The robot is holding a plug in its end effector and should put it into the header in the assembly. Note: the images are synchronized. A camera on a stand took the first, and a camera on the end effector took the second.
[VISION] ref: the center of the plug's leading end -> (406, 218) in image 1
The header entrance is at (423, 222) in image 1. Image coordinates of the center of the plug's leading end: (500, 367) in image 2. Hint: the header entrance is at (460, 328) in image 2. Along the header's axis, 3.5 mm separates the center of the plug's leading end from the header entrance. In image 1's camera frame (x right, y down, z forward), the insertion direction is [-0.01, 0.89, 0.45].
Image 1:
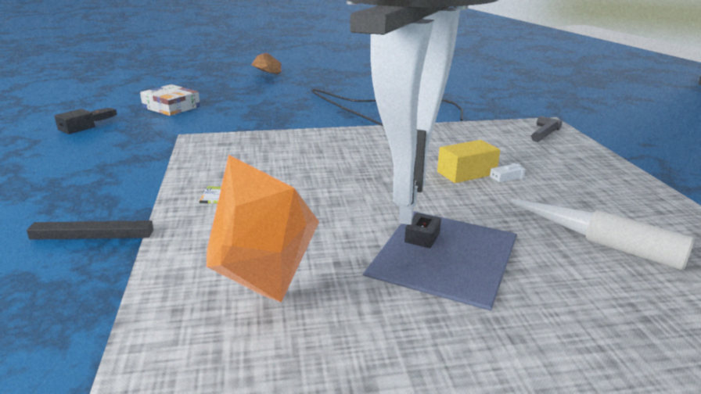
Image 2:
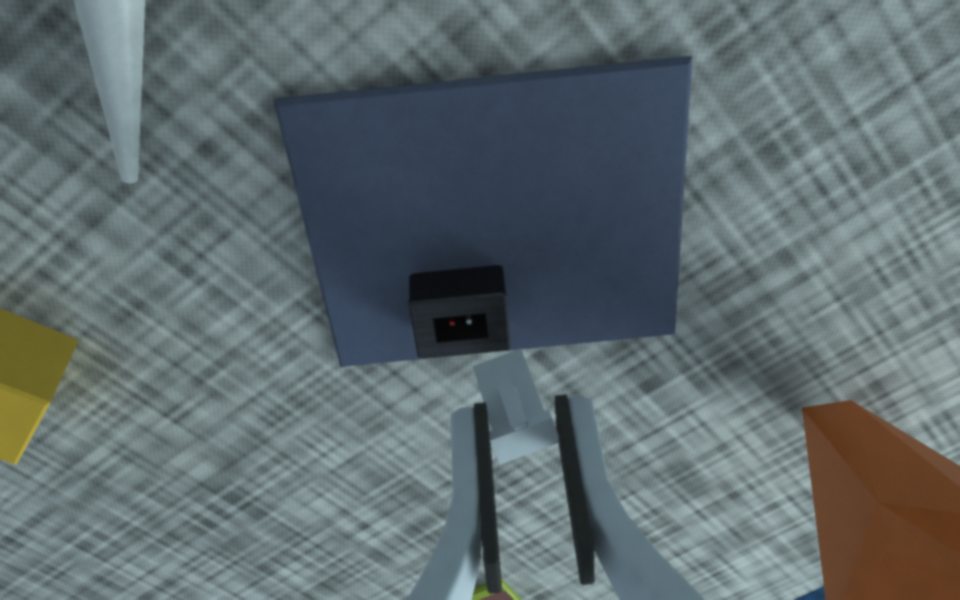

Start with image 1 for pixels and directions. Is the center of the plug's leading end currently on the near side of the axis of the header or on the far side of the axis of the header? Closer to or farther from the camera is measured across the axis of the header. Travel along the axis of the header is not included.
Near side
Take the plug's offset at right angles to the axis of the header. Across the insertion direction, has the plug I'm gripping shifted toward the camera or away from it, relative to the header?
It has shifted toward the camera.
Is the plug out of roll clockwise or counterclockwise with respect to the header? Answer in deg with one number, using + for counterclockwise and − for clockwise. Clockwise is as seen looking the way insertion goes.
12
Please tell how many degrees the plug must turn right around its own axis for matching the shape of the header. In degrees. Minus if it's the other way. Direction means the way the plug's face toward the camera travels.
-12
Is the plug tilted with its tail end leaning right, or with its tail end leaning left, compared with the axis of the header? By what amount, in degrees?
1° left
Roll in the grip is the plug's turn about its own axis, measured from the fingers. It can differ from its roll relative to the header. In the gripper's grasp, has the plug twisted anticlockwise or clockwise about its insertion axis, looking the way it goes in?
Anticlockwise
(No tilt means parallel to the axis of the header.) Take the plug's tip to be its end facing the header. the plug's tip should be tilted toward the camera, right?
yes
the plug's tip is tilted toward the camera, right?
no
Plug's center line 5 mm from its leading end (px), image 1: (406, 210)
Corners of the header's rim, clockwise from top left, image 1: (420, 216), (432, 219), (426, 227), (414, 225)
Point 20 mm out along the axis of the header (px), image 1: (426, 184)
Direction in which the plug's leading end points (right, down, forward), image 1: [0.03, 0.81, 0.58]
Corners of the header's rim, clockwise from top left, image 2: (432, 318), (486, 312), (488, 338), (436, 343)
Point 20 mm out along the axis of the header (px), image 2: (465, 410)
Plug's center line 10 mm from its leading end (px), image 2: (513, 405)
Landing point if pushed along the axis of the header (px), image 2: (499, 353)
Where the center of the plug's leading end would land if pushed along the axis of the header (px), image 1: (406, 224)
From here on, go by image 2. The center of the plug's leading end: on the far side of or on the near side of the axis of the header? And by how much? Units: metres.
0.0067 m to the far side
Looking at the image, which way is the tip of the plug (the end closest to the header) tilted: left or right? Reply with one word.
left
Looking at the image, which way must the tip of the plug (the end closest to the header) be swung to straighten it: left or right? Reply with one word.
right
